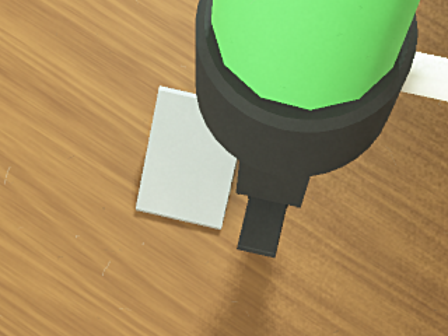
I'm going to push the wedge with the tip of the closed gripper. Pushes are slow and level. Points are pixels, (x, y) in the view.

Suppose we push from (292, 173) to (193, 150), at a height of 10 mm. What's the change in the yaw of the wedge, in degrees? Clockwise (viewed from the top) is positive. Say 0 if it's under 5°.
0
